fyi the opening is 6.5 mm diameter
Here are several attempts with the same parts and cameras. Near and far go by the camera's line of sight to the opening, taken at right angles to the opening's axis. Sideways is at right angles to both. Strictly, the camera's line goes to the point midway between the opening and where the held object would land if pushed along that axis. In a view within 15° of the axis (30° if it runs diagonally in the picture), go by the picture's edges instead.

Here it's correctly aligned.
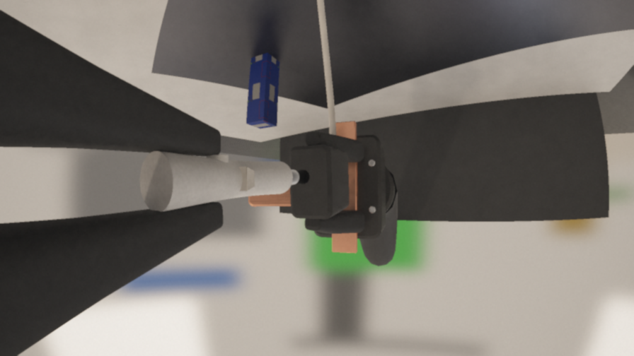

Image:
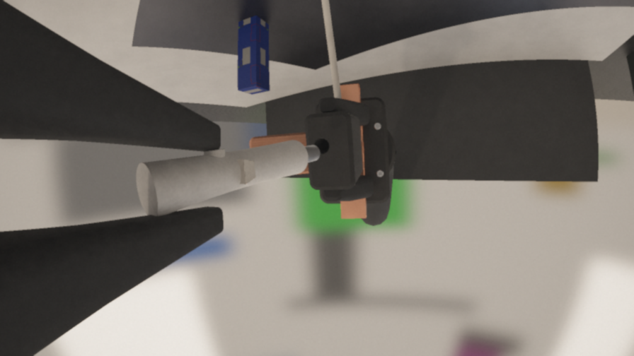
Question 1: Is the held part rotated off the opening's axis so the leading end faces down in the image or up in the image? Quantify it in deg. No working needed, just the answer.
1.9° up
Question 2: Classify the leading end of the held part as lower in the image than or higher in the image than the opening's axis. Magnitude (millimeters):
2 mm lower

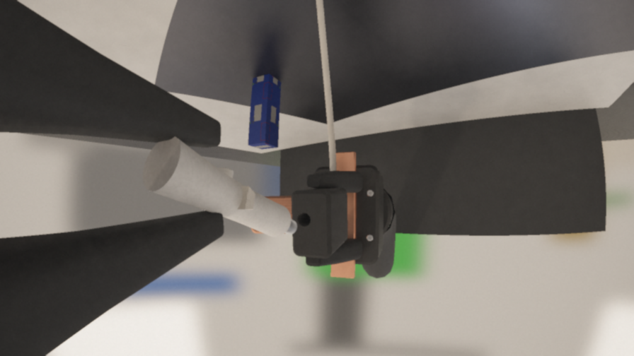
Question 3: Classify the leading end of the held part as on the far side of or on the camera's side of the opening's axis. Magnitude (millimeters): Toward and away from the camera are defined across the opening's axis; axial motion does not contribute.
2 mm to the camera's side

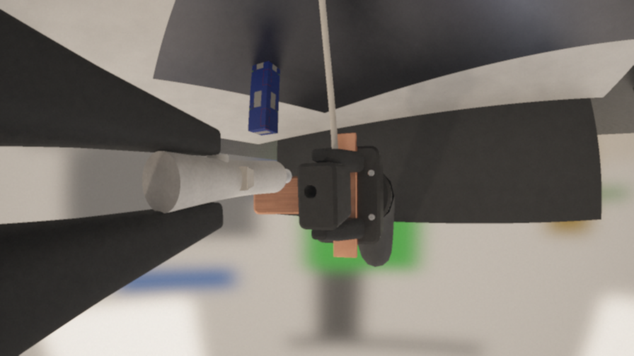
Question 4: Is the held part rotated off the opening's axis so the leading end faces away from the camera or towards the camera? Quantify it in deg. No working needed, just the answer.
3.2° away
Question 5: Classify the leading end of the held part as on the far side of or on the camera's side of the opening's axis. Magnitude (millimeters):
3 mm to the far side

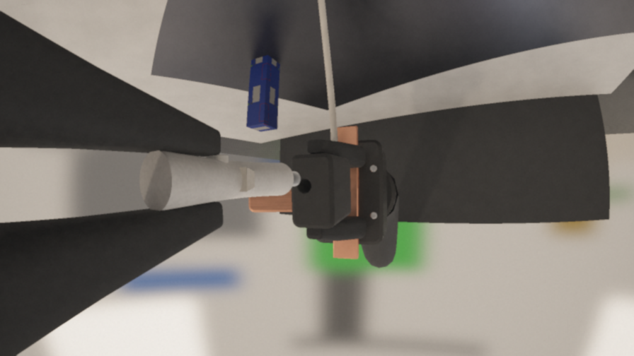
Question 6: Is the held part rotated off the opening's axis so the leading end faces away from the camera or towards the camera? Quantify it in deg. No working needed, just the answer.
0.6° towards
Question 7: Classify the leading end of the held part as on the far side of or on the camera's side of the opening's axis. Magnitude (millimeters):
1 mm to the far side

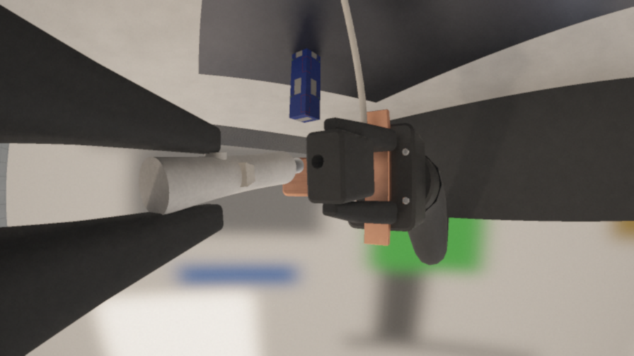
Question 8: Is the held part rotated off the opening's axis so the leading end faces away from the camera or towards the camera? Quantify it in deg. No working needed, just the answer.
11.3° away
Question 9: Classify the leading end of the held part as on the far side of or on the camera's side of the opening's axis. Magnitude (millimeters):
0 mm

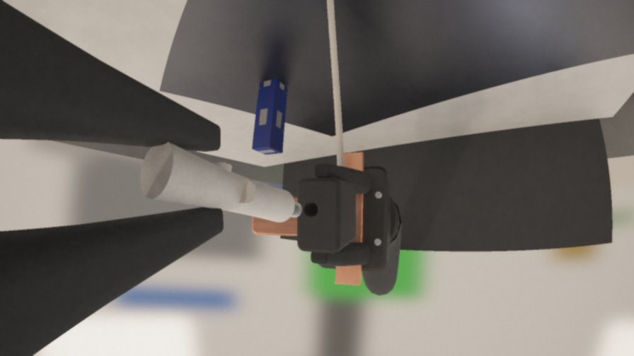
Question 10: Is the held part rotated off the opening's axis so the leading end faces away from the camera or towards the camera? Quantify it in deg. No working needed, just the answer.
0.8° towards
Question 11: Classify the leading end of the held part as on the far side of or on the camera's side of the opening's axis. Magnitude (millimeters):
3 mm to the far side

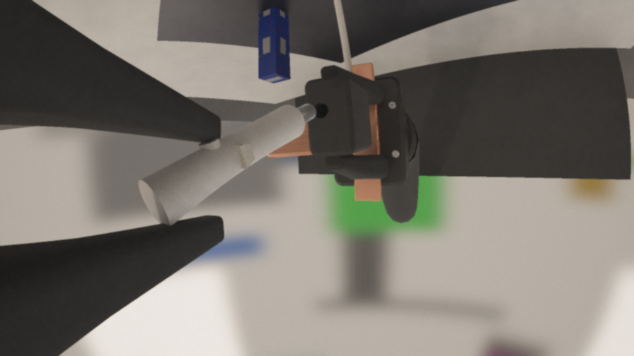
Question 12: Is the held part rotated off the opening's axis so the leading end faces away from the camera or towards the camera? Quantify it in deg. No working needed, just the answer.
3.9° towards
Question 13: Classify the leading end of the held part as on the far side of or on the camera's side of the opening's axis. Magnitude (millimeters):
0 mm
